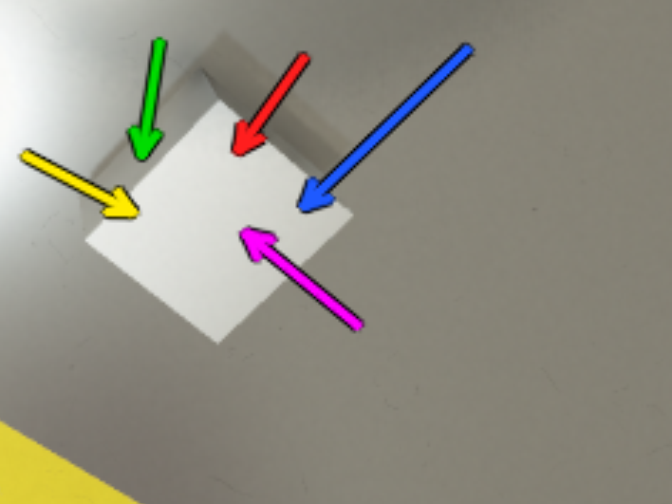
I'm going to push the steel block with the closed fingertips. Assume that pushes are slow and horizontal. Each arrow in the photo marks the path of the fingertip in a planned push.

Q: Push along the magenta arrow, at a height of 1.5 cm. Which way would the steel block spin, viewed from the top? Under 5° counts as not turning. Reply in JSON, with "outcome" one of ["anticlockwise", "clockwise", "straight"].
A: {"outcome": "straight"}
